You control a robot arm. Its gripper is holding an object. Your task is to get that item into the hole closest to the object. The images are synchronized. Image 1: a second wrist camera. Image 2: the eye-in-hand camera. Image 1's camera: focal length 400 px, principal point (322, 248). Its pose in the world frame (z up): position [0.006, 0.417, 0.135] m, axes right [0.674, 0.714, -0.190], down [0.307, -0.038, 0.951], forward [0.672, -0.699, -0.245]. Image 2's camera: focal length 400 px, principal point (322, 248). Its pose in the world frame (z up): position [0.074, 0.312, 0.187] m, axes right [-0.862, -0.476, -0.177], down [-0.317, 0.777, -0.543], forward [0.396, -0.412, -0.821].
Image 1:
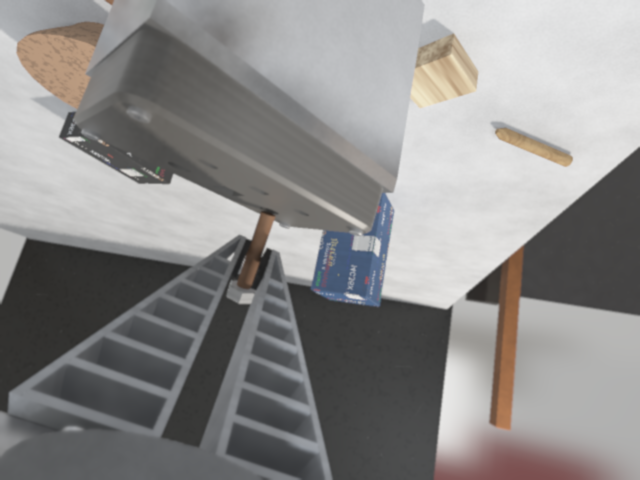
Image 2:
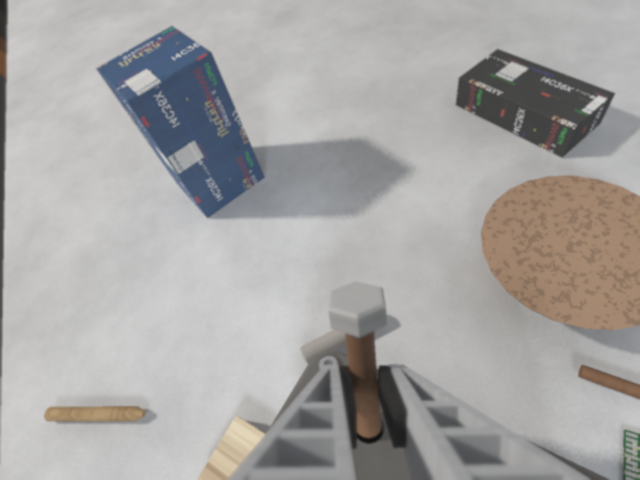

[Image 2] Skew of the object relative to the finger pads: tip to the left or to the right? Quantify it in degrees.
Right, 6 degrees
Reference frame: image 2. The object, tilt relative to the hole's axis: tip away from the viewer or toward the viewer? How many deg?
Toward, 22 degrees
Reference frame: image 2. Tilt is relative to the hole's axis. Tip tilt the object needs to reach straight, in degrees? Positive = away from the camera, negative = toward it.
+22°
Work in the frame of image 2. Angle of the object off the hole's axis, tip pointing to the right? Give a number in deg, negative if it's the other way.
+1
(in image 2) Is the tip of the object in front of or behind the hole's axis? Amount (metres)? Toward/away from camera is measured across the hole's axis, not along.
In front, 0.0003 m
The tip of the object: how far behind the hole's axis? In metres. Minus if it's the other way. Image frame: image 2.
-0.0003
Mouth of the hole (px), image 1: (269, 210)
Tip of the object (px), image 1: (268, 213)
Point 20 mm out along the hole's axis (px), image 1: (252, 262)
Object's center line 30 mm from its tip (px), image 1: (243, 286)
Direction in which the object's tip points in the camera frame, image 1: [0.35, -0.91, -0.23]
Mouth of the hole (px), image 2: (368, 426)
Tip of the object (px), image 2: (368, 426)
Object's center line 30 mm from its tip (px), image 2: (358, 317)
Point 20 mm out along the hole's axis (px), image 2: (366, 393)
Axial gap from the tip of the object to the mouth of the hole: 0.0012 m
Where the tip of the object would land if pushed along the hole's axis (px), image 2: (368, 428)
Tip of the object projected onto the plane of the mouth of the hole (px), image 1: (269, 210)
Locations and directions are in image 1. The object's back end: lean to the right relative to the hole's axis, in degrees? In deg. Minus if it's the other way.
0
